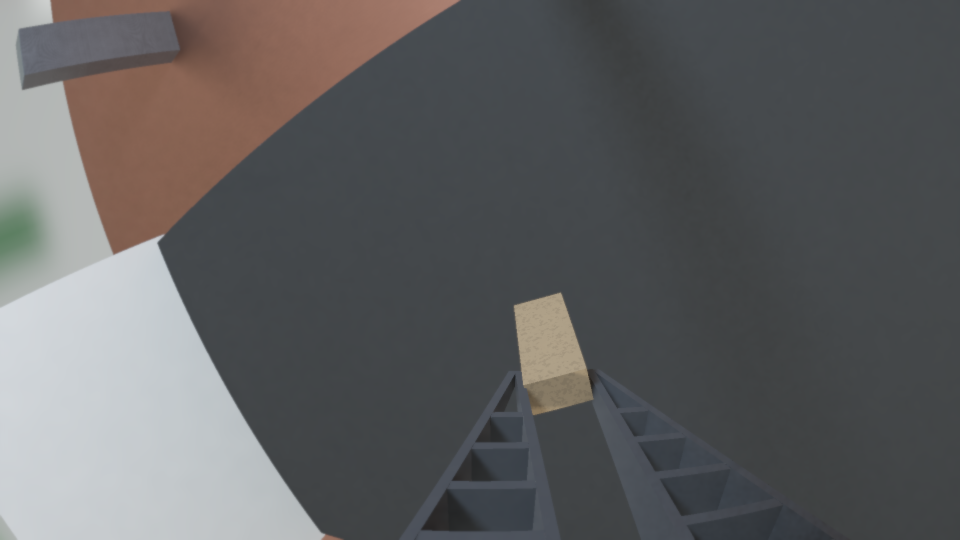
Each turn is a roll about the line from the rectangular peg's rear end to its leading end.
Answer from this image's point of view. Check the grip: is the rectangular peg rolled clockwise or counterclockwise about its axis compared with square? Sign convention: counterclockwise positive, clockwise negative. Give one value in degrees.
17

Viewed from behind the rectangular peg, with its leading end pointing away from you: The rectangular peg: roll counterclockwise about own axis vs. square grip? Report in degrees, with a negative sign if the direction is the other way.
17

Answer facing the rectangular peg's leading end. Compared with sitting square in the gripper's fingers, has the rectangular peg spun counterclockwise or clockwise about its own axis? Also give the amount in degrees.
clockwise, 17°
